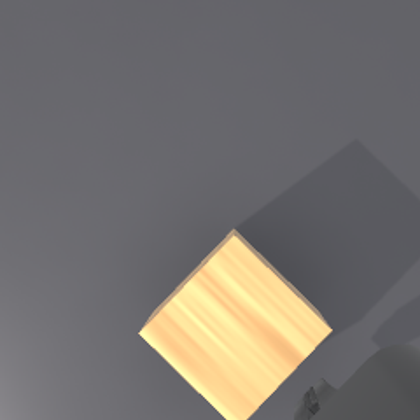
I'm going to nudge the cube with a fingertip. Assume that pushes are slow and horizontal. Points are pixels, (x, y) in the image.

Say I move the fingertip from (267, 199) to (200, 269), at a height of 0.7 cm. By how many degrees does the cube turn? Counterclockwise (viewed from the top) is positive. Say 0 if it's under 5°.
40
